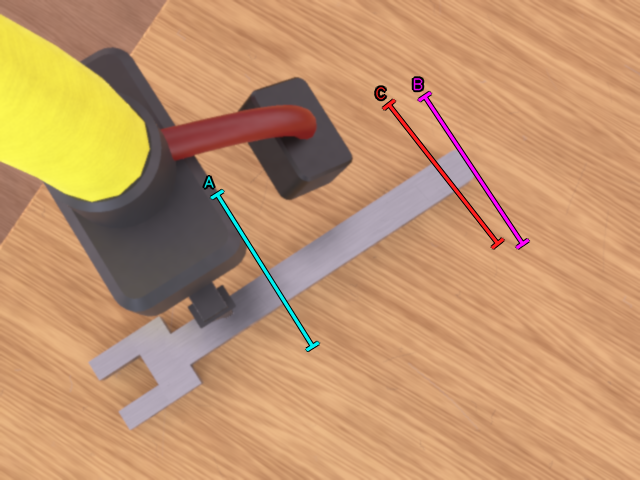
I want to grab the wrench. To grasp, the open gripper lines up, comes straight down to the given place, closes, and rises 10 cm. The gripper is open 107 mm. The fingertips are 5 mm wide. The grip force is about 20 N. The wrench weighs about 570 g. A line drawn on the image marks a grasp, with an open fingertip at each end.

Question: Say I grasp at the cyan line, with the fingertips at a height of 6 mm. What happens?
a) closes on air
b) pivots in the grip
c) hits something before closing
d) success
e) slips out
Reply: d
